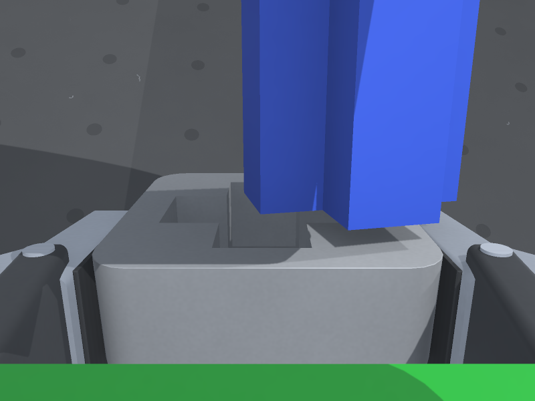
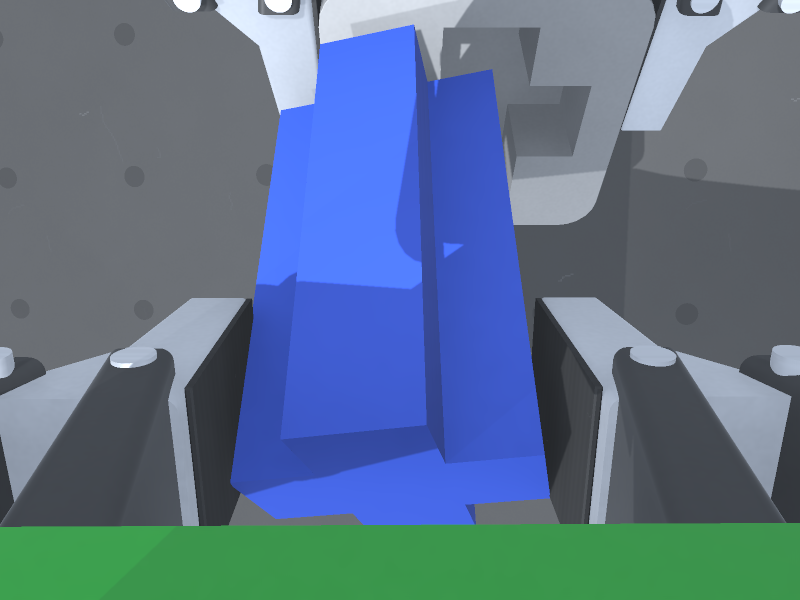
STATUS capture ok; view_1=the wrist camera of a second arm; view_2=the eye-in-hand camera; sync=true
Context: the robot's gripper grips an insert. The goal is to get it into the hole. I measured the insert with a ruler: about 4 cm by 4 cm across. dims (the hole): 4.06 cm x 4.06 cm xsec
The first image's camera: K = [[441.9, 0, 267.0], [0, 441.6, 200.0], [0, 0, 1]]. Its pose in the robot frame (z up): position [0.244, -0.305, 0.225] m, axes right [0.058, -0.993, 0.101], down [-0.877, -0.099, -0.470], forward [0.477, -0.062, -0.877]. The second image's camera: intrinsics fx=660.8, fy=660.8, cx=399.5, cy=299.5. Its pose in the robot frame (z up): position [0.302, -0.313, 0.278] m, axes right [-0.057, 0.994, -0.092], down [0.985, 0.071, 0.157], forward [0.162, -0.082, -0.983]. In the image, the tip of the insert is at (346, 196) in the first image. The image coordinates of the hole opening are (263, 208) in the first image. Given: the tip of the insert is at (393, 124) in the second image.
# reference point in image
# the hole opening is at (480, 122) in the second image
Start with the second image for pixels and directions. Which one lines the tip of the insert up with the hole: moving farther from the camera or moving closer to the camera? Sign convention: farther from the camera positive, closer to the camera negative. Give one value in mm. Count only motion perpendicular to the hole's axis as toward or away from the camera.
+4.0

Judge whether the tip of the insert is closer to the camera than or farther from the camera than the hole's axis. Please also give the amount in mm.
Closer, 4.0 mm

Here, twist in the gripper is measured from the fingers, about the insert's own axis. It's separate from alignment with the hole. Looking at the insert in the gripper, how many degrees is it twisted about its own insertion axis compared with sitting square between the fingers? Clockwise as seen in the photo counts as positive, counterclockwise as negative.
-13°

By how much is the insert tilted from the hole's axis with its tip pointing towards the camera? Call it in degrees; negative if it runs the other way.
+3

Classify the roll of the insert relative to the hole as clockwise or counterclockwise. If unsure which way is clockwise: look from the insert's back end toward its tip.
Counterclockwise
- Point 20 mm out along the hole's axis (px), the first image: (262, 113)
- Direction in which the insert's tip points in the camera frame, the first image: [0.00, 0.97, 0.26]
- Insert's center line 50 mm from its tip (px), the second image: (394, 348)
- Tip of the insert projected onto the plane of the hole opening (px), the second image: (393, 113)
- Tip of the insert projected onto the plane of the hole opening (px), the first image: (345, 211)
